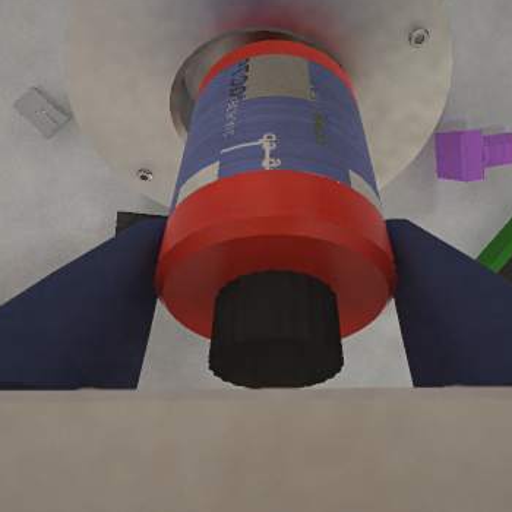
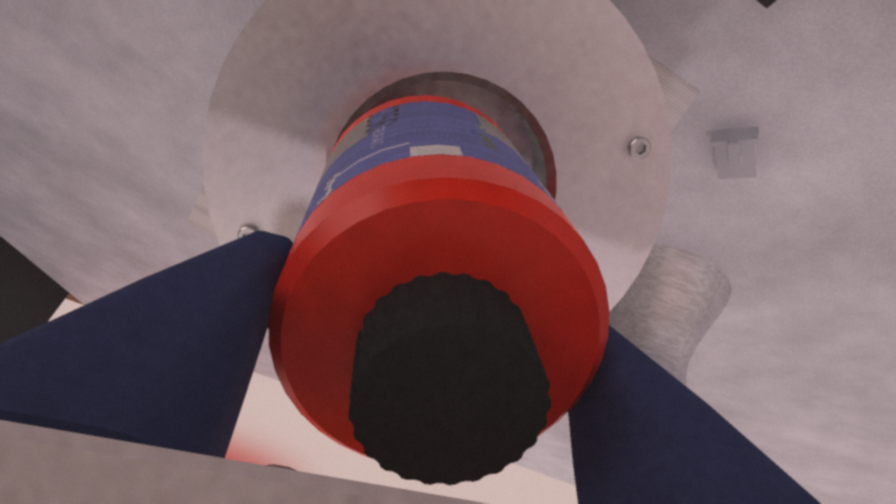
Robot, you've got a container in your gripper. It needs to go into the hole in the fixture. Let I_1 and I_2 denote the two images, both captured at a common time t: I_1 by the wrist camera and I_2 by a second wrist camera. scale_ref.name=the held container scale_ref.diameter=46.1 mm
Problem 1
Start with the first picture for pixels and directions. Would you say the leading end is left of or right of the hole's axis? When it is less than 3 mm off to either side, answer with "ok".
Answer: right
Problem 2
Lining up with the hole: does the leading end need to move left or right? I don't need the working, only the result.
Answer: left
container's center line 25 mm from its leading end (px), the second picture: (429, 238)
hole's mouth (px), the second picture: (443, 191)
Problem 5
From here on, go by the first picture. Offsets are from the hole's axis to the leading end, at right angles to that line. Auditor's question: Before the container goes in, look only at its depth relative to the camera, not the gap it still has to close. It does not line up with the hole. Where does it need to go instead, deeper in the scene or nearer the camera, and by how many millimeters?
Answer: Deeper in the scene, 2 mm
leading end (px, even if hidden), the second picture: (424, 195)
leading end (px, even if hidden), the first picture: (276, 113)
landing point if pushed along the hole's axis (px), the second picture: (424, 193)
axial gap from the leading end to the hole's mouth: 2 mm
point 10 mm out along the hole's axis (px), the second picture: (444, 203)
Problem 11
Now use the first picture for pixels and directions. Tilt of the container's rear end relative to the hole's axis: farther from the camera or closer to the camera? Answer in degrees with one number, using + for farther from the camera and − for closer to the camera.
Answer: -2
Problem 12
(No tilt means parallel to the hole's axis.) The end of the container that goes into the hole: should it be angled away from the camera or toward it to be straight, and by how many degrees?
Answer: Toward the camera, 2°
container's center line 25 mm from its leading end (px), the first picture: (276, 171)
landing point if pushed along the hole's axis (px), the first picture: (276, 109)
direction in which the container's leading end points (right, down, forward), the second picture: [-0.08, -0.42, 0.90]
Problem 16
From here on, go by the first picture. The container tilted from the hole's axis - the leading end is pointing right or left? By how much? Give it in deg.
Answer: 3° right
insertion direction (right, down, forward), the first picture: [-0.07, -0.76, 0.65]
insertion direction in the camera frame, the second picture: [-0.04, -0.37, 0.93]
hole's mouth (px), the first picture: (262, 114)
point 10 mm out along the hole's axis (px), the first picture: (263, 136)
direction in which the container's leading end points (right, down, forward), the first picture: [-0.01, -0.73, 0.68]
